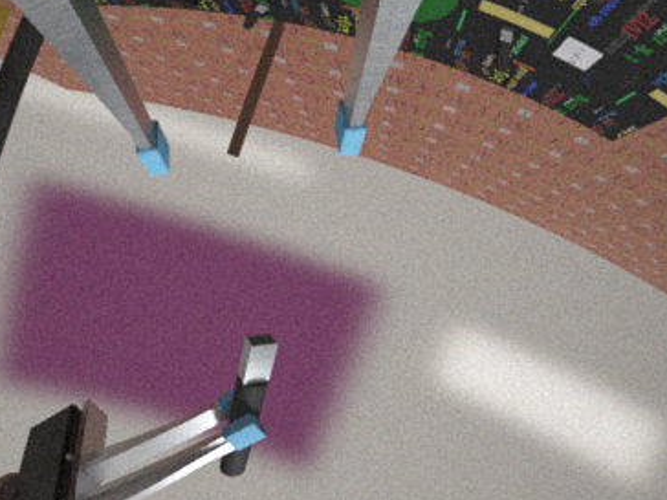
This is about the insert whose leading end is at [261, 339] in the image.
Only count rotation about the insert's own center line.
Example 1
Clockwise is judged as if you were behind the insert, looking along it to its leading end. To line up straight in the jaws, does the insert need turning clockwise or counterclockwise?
counterclockwise

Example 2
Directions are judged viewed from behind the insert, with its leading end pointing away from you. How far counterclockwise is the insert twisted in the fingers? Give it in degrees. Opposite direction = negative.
-13
